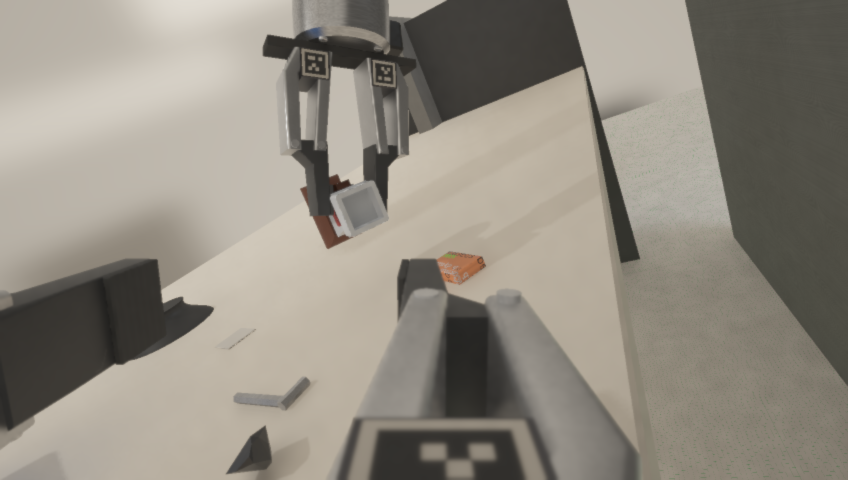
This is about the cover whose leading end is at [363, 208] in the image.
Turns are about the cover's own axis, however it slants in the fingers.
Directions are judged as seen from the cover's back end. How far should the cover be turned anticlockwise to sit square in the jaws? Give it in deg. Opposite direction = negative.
22
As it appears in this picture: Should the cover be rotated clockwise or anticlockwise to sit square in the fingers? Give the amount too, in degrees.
clockwise, 22 degrees
